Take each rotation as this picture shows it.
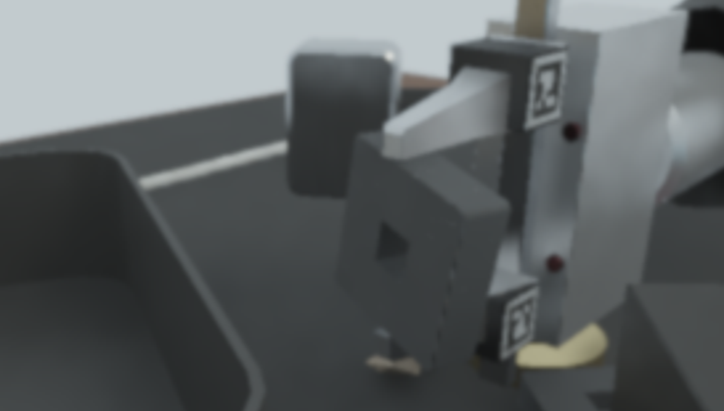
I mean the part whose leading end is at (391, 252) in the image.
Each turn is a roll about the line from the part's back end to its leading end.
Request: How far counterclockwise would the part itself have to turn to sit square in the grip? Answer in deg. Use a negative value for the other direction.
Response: +11
